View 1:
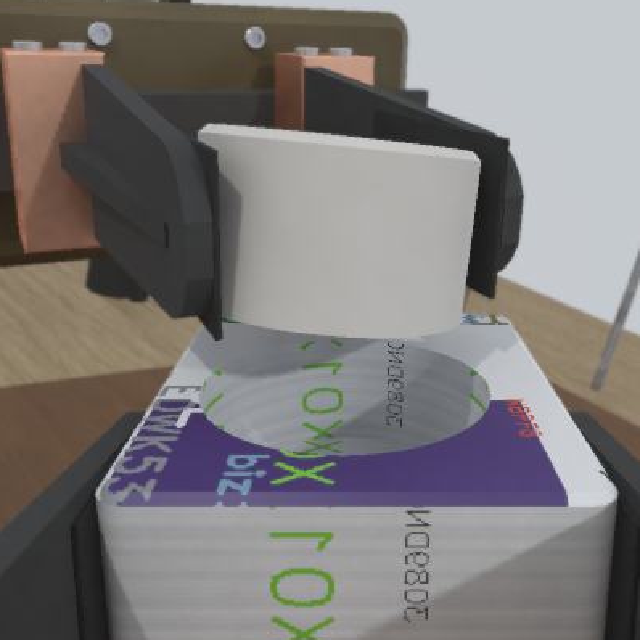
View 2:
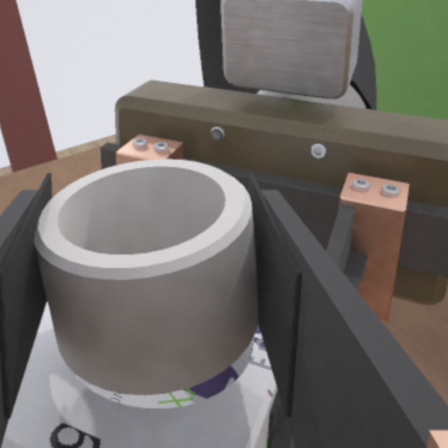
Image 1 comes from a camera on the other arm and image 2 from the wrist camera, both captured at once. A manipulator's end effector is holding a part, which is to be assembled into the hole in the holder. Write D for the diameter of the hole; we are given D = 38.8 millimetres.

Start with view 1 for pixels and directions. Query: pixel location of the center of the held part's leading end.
[325, 303]
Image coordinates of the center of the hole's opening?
[345, 386]
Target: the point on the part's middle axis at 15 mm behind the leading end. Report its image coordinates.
[335, 195]
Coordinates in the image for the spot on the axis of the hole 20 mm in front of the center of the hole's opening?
[344, 241]
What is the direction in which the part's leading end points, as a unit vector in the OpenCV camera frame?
[-0.10, 0.98, 0.15]
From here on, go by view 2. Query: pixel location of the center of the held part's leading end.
[157, 311]
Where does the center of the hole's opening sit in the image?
[157, 330]
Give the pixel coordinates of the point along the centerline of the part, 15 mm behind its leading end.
[147, 242]
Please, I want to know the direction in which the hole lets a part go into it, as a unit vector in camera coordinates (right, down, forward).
[-0.01, 0.95, 0.30]
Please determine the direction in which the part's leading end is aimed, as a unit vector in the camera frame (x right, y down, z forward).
[0.12, 0.94, 0.33]
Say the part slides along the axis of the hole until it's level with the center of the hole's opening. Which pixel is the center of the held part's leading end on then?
[156, 355]
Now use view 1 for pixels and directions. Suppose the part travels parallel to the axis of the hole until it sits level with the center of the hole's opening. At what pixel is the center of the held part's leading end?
[326, 369]
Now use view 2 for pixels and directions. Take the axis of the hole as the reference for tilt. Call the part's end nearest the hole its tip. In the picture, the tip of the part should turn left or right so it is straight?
left
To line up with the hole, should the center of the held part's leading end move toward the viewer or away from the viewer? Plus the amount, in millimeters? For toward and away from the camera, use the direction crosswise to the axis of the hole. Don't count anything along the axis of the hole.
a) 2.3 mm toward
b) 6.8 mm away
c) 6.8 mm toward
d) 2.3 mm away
b
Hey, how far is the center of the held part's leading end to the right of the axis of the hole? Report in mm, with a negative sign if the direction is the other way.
-0.1
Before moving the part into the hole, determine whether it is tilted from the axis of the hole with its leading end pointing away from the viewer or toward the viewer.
Away
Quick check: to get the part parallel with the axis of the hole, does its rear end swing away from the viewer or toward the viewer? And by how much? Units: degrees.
2° away
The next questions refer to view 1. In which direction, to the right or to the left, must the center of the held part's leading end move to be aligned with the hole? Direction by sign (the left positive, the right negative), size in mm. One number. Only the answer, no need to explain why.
-2.6
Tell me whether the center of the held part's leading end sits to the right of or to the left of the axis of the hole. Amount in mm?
2.6 mm left
